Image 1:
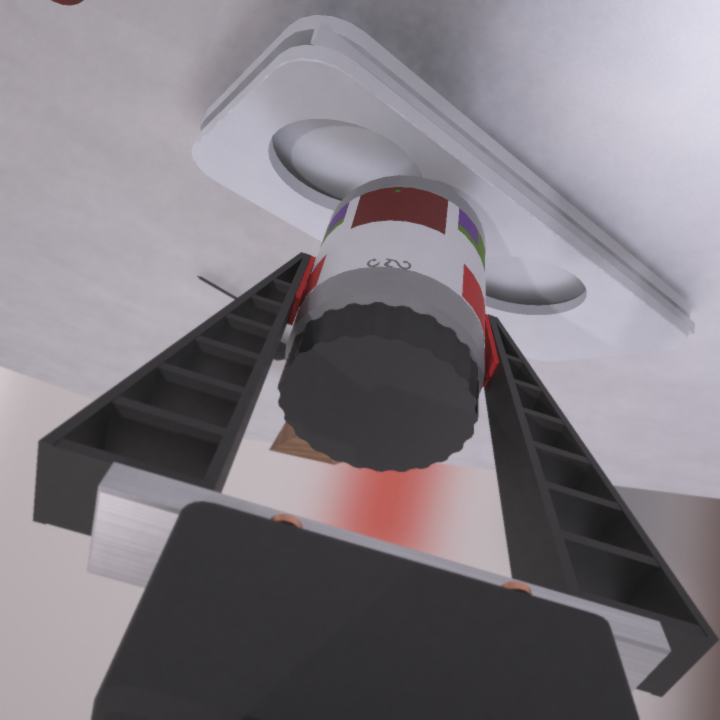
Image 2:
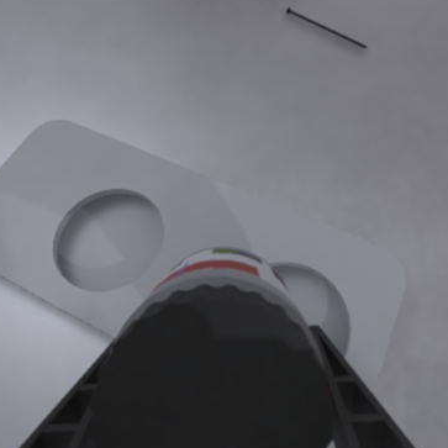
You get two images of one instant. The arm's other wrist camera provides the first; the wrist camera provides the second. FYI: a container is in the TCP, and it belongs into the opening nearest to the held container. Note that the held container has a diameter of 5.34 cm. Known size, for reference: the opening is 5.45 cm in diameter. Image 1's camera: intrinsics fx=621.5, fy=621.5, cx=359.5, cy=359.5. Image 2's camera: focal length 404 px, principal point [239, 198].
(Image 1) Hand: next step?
Swing the container's tail end 29° away from the camera, pivoting on its leading end. Move the container 25.9 mm left and 1.6 mm towards the camera. Then slide it straight in.
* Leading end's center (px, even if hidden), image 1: [405, 245]
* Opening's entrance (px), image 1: [345, 173]
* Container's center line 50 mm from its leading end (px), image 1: [387, 344]
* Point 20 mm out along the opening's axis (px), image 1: [330, 224]
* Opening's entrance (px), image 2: [286, 321]
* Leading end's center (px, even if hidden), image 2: [223, 313]
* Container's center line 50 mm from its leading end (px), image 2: [217, 367]
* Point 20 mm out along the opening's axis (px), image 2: [290, 310]
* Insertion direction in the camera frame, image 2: [0.04, 0.48, 0.88]
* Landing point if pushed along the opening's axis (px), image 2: [226, 324]
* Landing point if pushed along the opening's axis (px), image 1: [417, 196]
